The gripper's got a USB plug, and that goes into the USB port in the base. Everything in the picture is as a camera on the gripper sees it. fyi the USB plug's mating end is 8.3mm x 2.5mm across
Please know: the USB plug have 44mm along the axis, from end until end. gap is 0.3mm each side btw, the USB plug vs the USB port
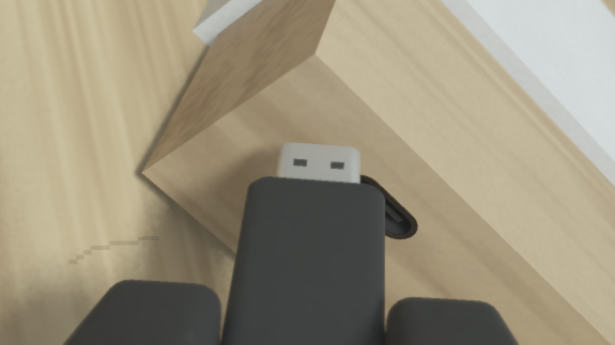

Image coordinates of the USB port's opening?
[379, 207]
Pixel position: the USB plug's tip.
[319, 152]
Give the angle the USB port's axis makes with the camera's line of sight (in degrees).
45
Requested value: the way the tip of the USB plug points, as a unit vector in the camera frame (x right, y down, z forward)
[0.03, -0.55, 0.84]
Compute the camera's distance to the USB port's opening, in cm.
10.7 cm
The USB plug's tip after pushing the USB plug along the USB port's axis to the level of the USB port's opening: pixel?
[326, 134]
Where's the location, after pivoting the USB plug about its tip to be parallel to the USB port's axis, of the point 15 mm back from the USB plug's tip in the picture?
[283, 261]
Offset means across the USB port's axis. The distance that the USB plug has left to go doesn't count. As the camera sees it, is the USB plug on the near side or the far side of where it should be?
the near side
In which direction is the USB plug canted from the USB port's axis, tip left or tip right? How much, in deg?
9° left
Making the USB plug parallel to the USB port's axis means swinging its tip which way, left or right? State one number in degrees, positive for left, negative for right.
-9
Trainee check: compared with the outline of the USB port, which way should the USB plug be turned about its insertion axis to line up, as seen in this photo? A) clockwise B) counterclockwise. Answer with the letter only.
A
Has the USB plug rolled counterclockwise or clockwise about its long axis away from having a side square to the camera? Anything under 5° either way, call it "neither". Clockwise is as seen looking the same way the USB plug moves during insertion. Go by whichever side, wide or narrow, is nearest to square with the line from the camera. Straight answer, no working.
neither
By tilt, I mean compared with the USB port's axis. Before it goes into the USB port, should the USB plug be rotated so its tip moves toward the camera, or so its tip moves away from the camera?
It should be rotated so its tip moves toward the camera.
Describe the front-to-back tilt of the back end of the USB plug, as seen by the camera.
Leaning toward the camera
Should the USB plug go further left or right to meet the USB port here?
right
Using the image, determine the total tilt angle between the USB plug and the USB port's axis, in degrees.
10
